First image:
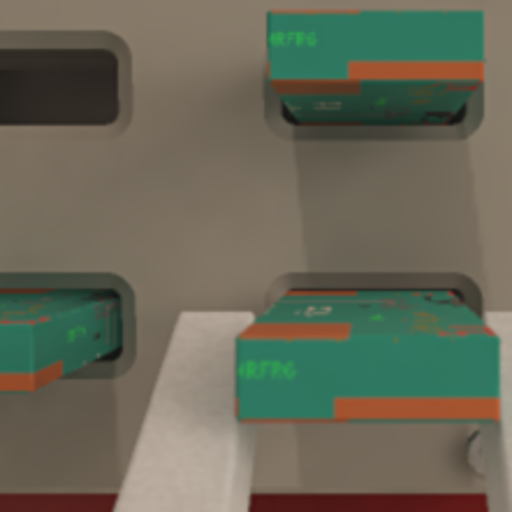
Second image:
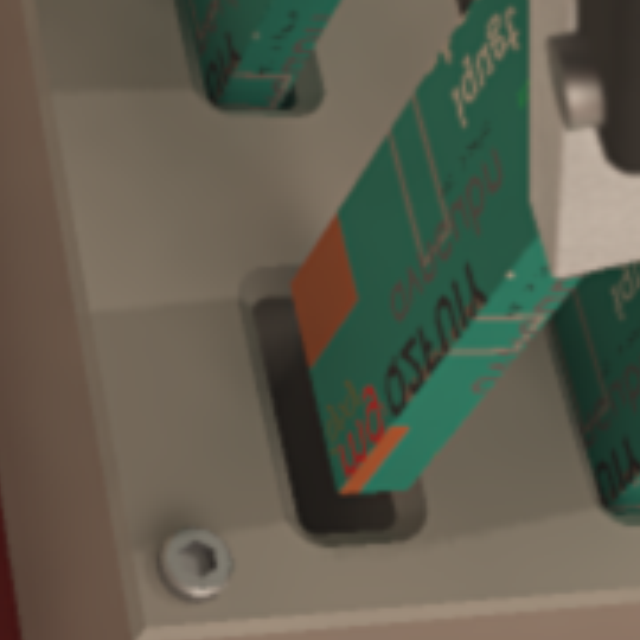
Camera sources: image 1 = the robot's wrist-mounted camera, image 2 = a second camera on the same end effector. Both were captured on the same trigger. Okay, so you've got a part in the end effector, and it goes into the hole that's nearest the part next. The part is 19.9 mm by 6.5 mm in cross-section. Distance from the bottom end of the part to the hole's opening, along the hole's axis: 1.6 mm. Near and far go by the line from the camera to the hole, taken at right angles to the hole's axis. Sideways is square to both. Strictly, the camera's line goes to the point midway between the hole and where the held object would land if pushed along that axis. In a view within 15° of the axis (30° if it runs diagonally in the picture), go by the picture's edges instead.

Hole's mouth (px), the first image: x=373, y=326
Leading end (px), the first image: x=369, y=318
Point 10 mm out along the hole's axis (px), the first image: x=374, y=332
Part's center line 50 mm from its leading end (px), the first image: x=368, y=354
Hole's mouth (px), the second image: x=331, y=400
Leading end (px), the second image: x=347, y=385
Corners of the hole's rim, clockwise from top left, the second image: x=256, y=286, x=352, y=284, x=408, y=519, x=308, y=525
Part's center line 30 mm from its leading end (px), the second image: x=485, y=195
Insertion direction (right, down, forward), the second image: [-0.38, 0.56, 0.73]
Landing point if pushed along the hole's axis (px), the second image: x=341, y=394
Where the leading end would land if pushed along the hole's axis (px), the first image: x=369, y=317
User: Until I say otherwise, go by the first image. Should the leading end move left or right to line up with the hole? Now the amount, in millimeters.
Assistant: Right, 0.6 mm
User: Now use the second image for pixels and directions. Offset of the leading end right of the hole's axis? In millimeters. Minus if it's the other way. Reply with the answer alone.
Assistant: +0.3
